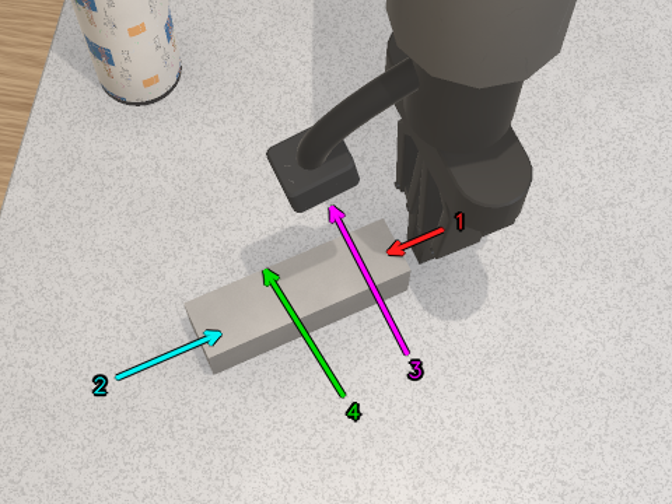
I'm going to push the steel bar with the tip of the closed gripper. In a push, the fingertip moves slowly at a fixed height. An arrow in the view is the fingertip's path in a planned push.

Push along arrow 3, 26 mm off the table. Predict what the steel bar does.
It slides, and turns counterclockwise by about 50° (seen from above).

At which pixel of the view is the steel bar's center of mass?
(298, 296)

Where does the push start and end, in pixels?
From (406, 353) to (332, 208)
